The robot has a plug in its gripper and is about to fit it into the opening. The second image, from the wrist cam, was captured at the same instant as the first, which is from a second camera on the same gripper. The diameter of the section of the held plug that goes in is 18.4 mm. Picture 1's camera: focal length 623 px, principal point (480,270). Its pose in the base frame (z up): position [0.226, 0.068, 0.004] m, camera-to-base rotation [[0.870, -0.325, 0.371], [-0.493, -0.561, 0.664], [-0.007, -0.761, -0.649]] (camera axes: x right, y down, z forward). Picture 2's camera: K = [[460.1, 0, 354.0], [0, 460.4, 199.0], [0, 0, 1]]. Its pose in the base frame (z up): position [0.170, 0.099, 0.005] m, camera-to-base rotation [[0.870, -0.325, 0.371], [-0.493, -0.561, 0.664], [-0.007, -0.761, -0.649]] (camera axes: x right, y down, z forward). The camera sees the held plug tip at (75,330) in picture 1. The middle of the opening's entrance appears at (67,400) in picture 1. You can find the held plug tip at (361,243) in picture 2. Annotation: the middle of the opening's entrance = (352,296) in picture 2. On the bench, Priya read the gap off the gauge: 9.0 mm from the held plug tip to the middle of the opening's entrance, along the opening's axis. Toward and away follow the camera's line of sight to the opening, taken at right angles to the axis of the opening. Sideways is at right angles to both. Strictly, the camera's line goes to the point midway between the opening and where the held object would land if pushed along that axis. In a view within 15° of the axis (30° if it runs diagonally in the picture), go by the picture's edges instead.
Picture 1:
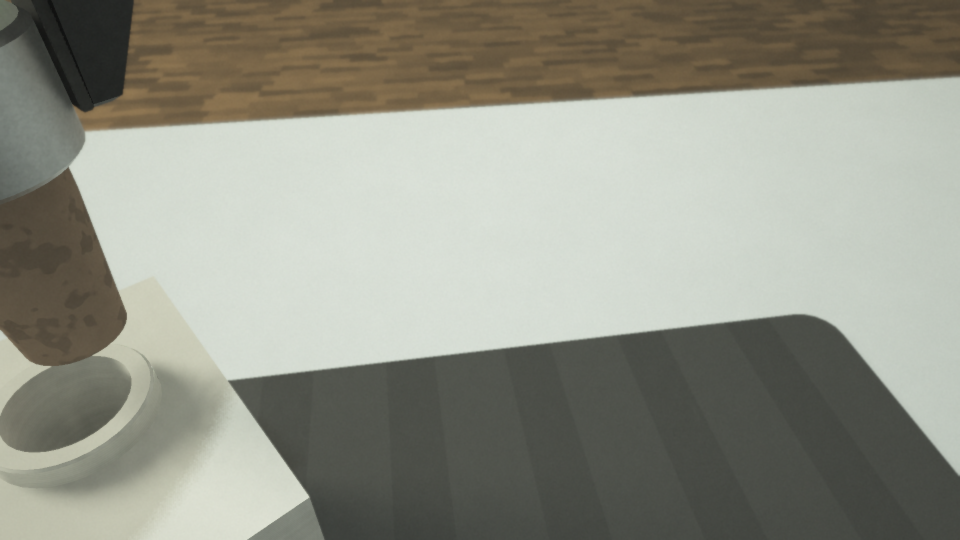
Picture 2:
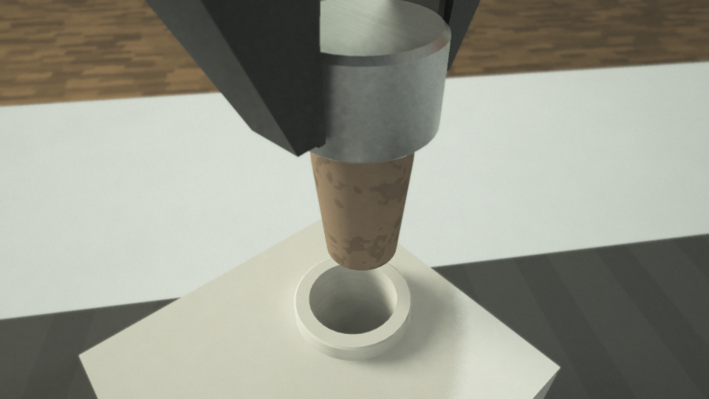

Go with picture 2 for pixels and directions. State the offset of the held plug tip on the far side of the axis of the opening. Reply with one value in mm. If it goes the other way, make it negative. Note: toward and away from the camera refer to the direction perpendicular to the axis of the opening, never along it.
6.7
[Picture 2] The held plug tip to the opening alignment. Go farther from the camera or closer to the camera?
Closer
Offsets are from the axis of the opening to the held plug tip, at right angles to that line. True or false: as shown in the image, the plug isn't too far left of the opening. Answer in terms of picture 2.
True
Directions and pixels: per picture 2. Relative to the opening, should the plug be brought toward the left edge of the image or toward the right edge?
It should be brought toward the left edge.
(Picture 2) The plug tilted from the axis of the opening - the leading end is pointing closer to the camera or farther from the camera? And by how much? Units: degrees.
0.0°
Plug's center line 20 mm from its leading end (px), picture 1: (12,226)
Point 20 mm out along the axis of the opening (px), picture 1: (2,308)
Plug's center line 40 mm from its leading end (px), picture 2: (362,62)
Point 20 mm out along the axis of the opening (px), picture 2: (351,228)
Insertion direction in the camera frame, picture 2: [0.01, 0.76, 0.65]
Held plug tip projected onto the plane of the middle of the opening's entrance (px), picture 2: (361,272)
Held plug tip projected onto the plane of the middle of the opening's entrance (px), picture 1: (99,368)
